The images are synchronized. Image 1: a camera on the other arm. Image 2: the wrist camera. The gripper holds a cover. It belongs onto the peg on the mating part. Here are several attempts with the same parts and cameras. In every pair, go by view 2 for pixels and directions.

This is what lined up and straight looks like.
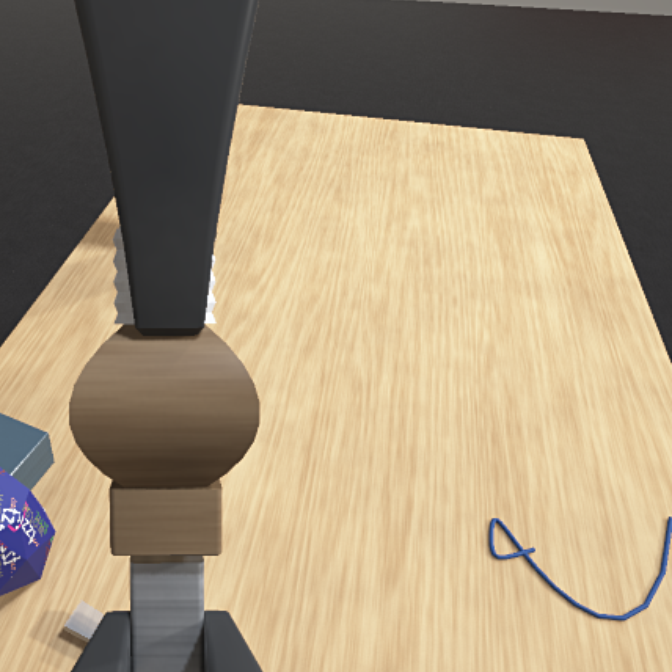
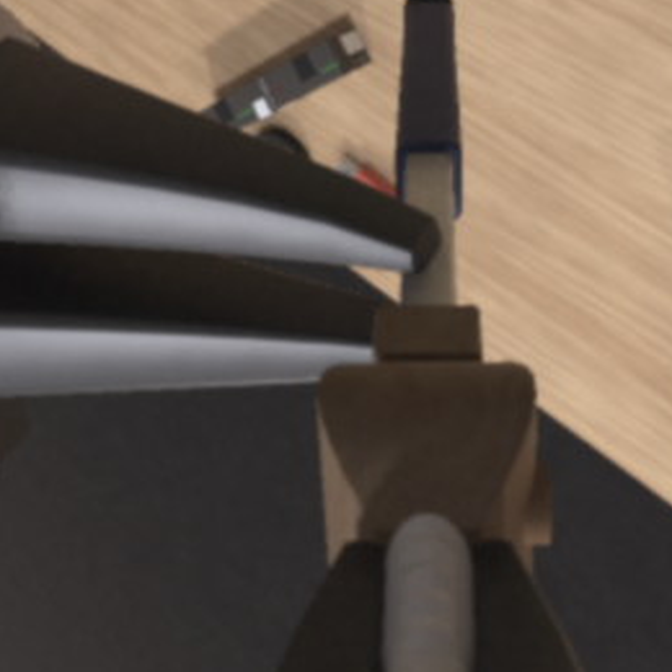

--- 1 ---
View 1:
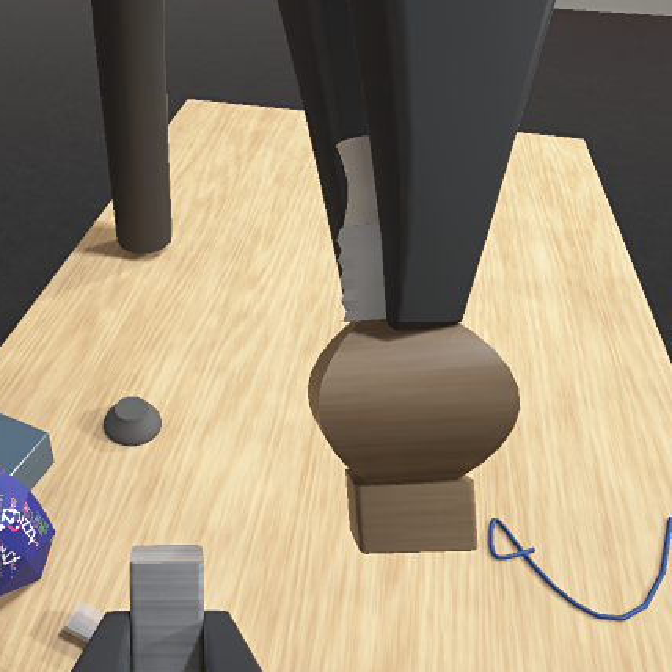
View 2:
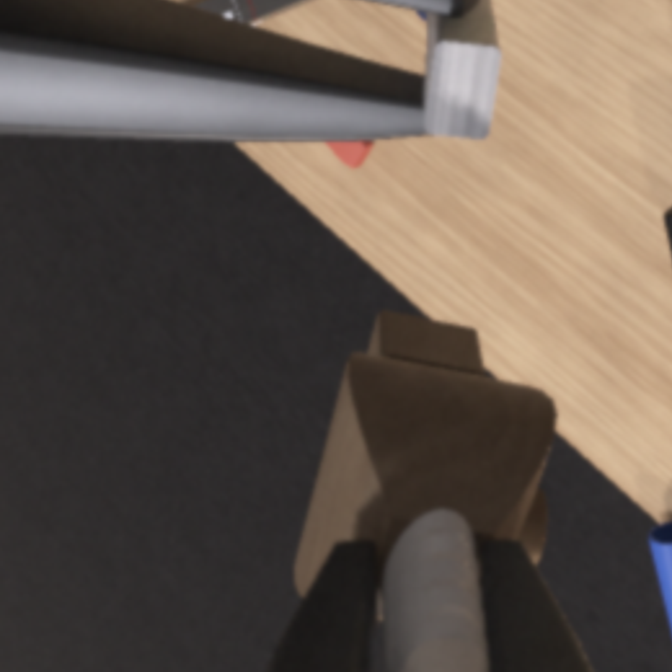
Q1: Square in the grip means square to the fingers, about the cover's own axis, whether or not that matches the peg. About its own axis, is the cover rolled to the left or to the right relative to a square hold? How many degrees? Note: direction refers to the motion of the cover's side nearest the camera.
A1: 15.2 deg right

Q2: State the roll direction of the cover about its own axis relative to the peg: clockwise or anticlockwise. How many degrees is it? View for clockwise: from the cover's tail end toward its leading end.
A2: 7.5 deg clockwise

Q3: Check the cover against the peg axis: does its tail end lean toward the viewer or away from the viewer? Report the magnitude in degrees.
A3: 3.8 deg toward
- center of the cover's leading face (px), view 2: (413, 374)

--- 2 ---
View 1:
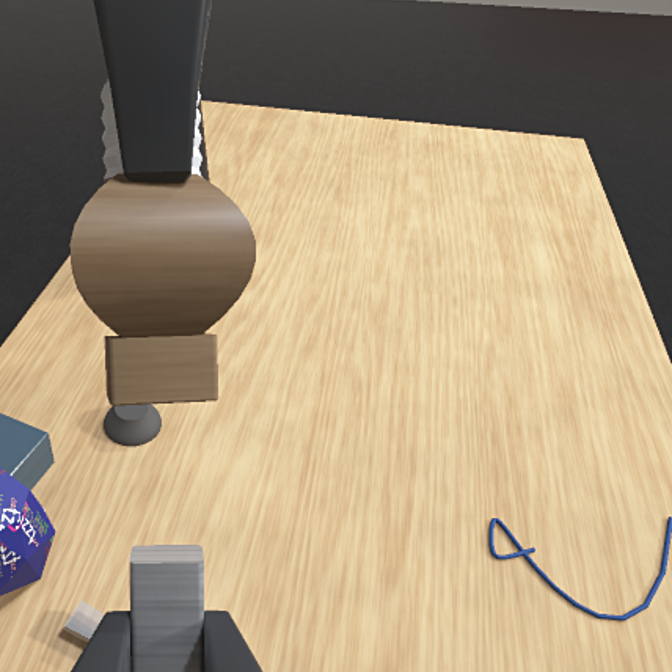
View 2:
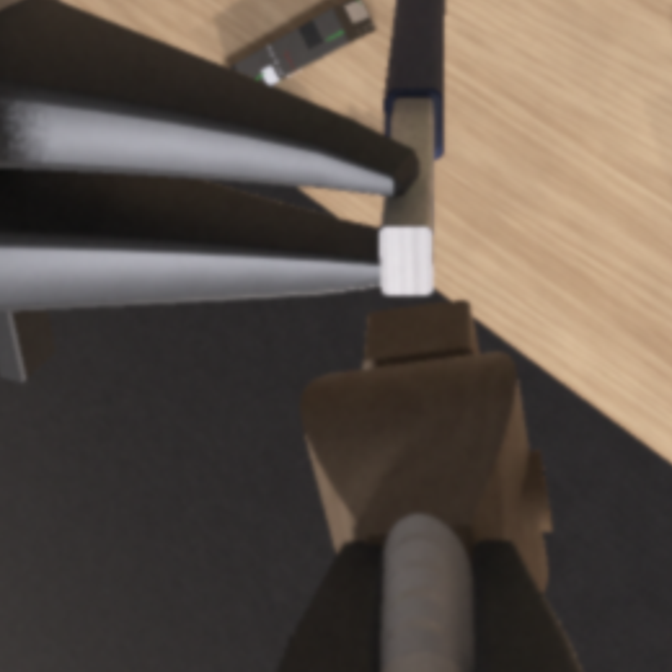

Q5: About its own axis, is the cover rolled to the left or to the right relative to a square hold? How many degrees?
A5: 8.3 deg left

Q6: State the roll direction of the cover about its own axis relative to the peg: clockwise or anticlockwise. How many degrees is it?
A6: 8.3 deg anticlockwise

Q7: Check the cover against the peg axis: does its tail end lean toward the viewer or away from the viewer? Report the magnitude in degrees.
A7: 1.3 deg toward
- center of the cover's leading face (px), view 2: (428, 360)
